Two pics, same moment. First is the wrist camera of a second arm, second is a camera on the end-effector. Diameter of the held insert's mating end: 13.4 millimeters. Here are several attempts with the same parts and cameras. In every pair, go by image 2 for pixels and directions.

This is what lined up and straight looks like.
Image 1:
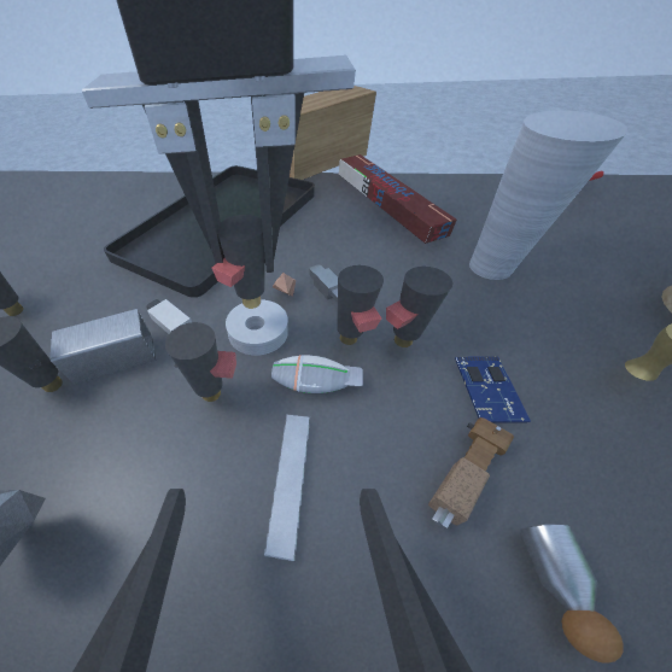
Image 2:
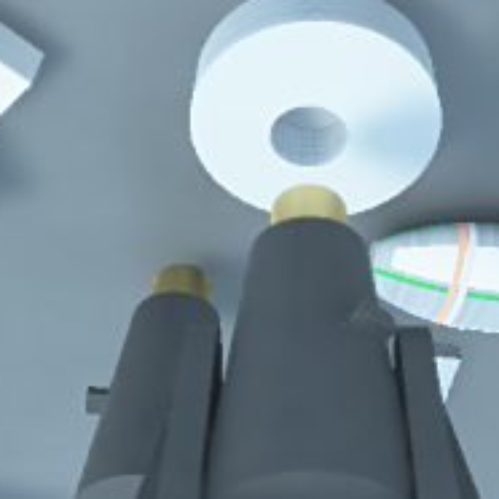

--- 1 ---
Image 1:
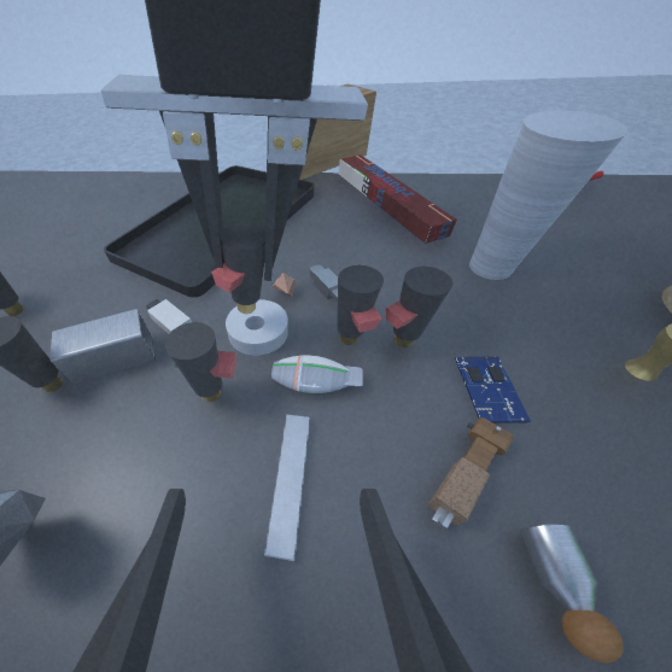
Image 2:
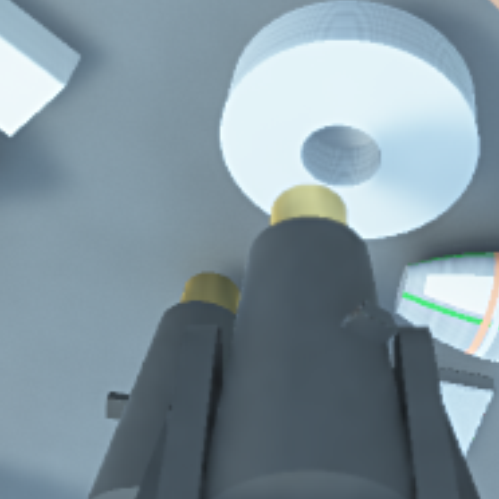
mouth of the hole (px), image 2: (340, 156)
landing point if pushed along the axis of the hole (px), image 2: (316, 154)

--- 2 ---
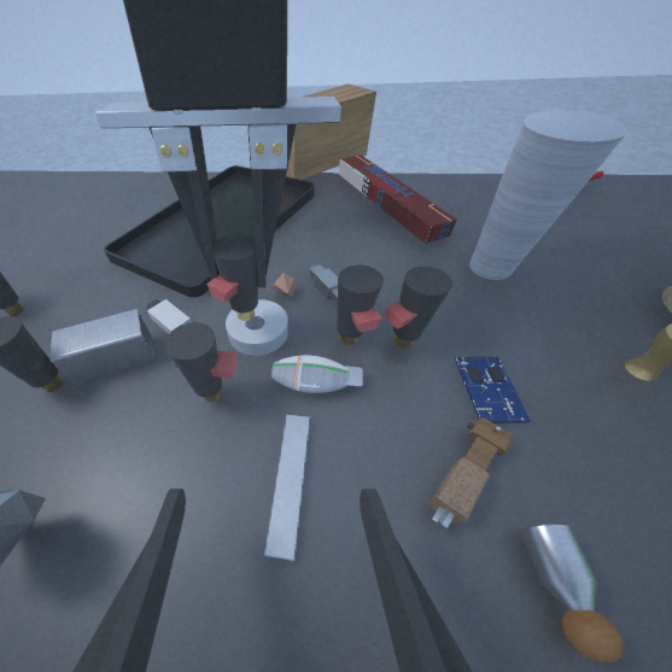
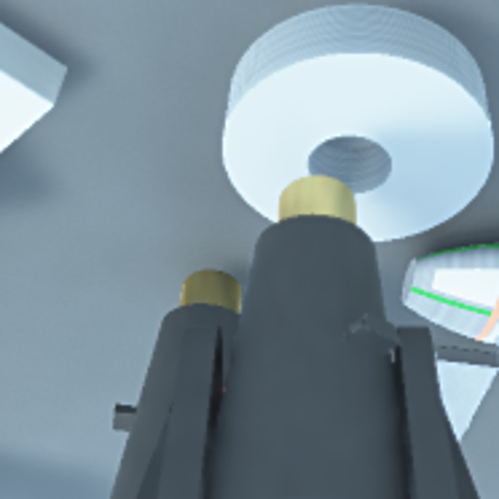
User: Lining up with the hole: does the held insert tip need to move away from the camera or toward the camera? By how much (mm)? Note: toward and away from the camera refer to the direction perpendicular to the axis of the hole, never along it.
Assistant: 0.1 mm away
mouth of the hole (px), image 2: (349, 165)
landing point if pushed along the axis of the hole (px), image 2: (318, 164)

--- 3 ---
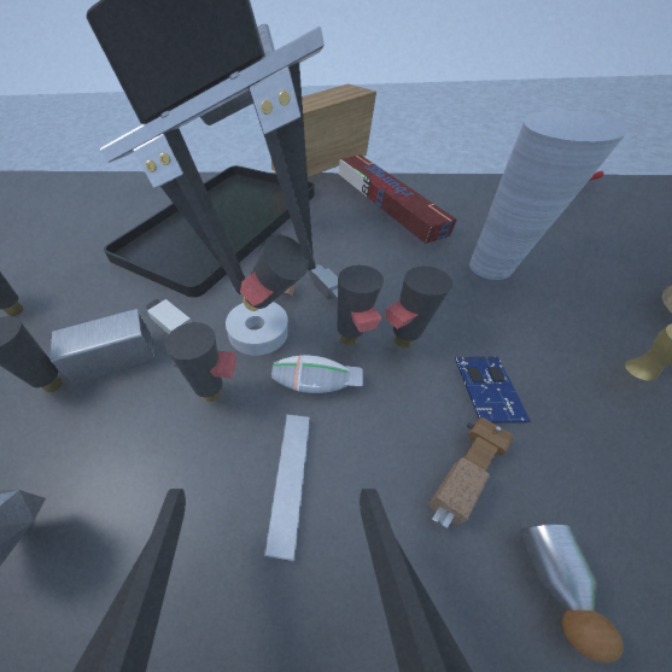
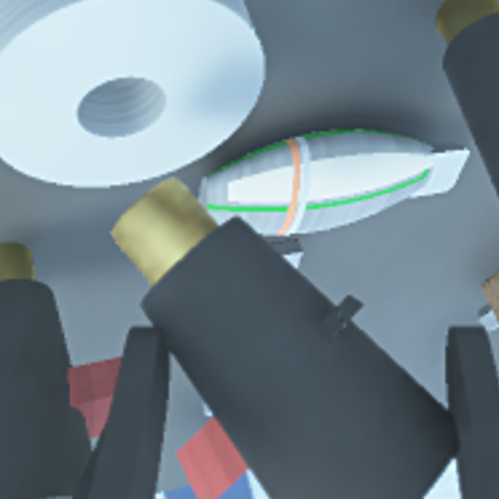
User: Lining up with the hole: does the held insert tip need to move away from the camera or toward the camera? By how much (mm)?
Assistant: 0.5 mm toward
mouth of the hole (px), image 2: (122, 108)
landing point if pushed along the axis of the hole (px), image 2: (122, 110)

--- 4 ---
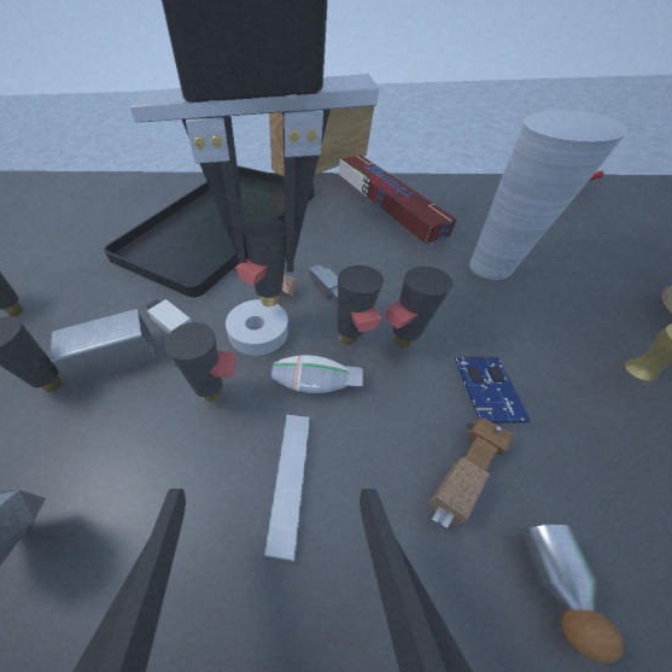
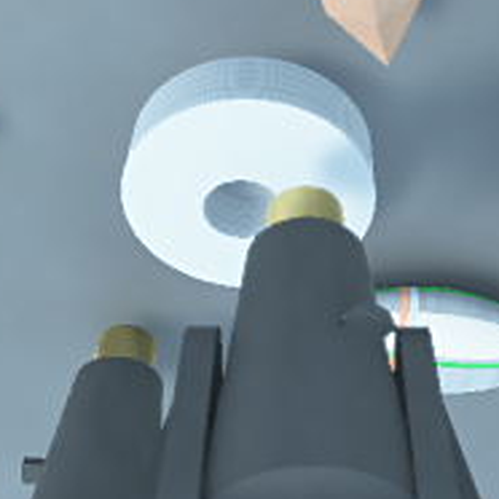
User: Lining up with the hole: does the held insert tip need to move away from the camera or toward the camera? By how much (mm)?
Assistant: 11.1 mm away
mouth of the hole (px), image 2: (242, 209)
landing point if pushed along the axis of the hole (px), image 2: (305, 168)
